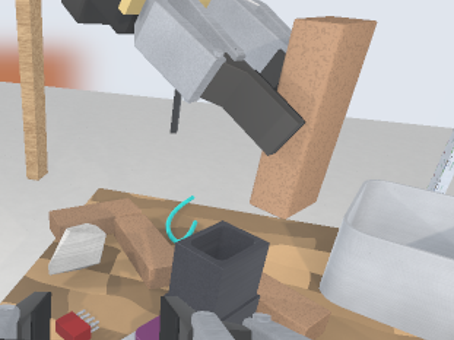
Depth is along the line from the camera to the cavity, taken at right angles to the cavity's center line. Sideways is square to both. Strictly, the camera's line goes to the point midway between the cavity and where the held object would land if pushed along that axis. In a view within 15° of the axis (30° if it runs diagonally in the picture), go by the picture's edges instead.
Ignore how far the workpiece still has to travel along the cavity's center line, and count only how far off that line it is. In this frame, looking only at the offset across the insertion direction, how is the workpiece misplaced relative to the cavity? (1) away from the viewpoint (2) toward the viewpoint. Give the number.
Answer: 2

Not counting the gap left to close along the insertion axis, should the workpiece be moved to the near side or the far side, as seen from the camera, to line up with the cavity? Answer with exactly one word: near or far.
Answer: far

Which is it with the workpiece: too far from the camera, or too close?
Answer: Too close to the camera, 14.5 mm.

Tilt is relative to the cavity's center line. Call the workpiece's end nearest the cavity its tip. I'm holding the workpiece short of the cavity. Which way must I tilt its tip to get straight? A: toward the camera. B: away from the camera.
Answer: A

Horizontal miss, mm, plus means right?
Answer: 26.8 mm

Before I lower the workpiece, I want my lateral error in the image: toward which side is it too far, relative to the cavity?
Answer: The right.
